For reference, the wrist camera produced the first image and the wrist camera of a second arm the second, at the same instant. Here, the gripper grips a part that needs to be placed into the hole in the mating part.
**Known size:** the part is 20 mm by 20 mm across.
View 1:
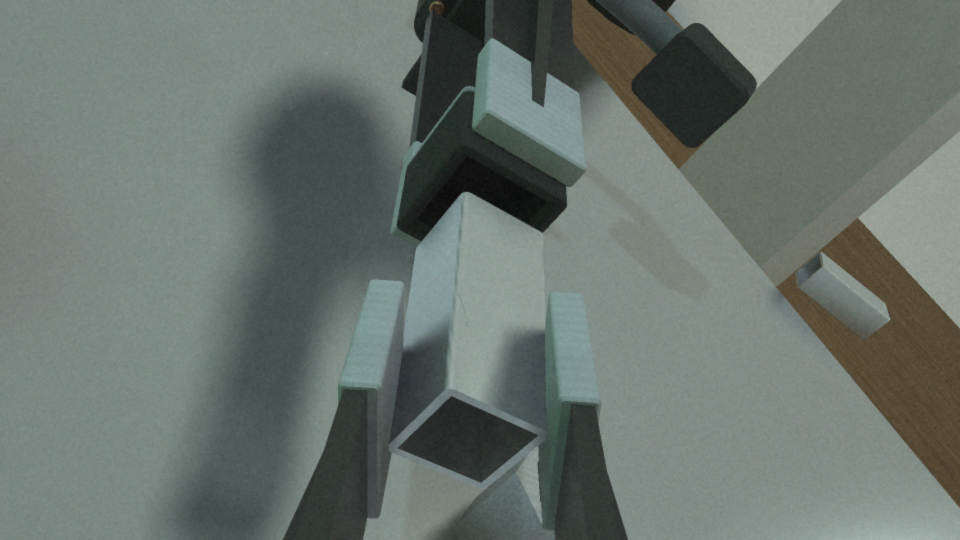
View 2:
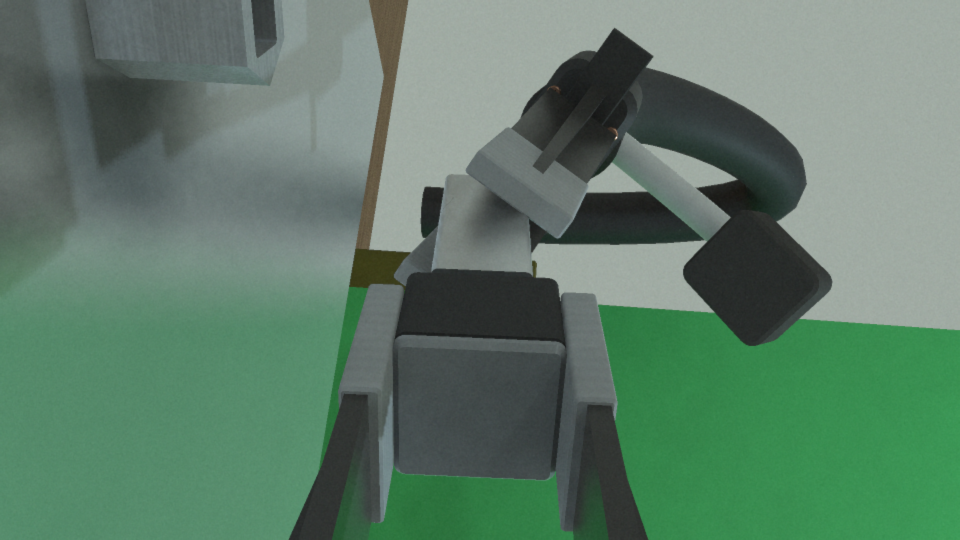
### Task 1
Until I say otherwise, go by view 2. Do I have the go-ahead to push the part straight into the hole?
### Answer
Yes. It's lined up and straight, so push it straight in.

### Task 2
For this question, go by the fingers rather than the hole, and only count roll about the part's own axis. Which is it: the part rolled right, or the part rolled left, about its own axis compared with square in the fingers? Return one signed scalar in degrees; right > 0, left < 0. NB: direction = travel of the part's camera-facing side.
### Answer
-31
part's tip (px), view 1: (478, 243)
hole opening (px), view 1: (480, 216)
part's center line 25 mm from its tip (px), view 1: (473, 330)
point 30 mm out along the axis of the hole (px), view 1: (474, 314)
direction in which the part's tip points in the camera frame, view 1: [0.04, -0.67, 0.74]
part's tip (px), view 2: (480, 314)
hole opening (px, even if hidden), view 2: (480, 338)
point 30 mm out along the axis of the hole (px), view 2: (483, 266)
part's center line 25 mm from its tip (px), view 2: (482, 258)
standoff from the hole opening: 8.9 mm
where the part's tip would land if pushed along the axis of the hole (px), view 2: (479, 338)
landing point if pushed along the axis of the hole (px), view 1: (480, 217)

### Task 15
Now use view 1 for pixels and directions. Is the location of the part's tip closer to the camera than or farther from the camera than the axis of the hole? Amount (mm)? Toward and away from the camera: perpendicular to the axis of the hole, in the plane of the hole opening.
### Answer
0.2 mm farther
